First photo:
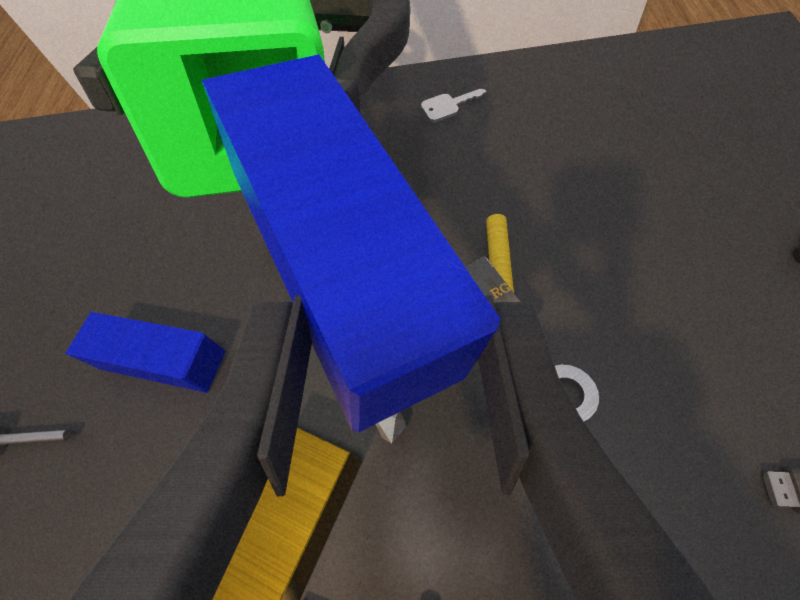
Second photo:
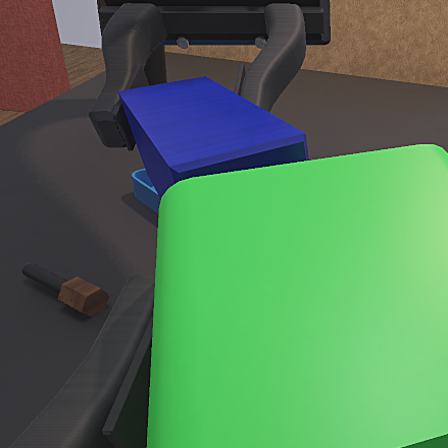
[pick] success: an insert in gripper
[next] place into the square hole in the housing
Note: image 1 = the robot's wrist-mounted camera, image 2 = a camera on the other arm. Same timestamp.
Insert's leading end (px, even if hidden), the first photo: (271, 115)
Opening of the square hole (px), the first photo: (253, 105)
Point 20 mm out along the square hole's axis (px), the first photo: (255, 147)
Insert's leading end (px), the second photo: (257, 213)
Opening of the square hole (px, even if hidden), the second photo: (288, 244)
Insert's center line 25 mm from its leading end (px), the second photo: (222, 175)
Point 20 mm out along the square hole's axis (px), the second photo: (273, 190)
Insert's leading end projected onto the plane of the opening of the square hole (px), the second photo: (263, 241)
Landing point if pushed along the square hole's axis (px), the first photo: (269, 96)
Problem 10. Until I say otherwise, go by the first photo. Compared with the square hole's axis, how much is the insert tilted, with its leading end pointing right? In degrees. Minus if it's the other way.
-15.8
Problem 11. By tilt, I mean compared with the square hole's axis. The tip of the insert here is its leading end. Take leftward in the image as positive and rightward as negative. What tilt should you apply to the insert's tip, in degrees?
-15.8°
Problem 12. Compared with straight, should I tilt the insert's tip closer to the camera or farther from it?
Farther from the camera.
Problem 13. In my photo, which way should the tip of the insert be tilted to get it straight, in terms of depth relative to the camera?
Away from the camera
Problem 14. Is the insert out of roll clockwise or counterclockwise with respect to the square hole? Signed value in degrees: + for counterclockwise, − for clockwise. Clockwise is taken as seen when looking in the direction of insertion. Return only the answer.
0.0
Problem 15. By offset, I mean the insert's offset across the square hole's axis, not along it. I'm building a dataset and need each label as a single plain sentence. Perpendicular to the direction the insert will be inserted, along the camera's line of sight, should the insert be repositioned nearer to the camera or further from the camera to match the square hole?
It should be repositioned further from the camera.
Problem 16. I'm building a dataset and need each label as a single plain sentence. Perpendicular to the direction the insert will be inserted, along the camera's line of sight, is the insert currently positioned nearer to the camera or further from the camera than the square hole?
It is positioned nearer to the camera.
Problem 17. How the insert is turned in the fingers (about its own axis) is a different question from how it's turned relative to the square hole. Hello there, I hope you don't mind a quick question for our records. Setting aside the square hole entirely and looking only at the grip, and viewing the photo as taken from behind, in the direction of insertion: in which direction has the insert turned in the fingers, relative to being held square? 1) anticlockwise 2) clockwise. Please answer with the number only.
2
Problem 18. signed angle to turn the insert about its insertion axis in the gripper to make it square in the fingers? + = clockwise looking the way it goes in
-4.6°
